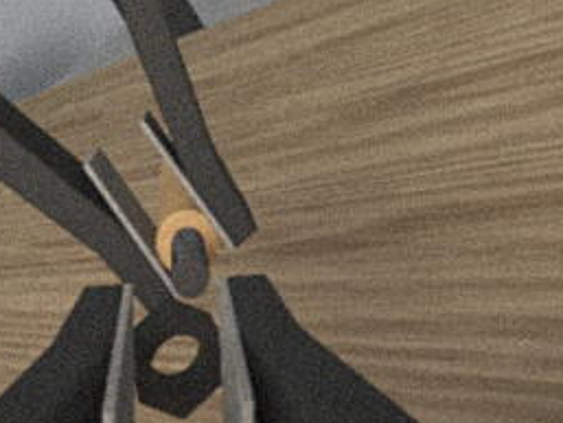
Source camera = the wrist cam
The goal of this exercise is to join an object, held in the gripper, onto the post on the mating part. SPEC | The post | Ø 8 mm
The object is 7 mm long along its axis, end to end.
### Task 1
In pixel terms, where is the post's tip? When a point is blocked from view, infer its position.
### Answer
(190, 278)
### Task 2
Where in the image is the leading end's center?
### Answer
(172, 344)
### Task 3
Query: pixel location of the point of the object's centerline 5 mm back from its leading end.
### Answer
(177, 360)
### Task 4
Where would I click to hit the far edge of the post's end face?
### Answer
(191, 299)
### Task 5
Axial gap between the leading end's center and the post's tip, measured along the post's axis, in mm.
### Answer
28.1 mm
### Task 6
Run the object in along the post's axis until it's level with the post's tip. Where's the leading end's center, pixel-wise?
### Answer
(171, 278)
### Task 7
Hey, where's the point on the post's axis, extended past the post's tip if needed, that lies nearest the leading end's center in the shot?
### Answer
(196, 344)
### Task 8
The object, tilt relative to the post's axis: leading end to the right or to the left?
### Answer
left
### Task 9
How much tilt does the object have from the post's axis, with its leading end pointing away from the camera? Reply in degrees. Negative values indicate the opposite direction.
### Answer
-1
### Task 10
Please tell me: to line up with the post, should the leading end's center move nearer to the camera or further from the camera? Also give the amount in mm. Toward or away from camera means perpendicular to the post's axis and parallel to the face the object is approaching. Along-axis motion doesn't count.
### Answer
further, 0.3 mm
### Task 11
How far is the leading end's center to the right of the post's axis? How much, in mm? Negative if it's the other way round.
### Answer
-3.7
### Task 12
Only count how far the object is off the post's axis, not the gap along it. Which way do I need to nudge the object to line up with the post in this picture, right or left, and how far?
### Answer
Right, 3.7 mm
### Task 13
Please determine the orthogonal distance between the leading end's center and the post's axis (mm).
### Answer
3.7 mm
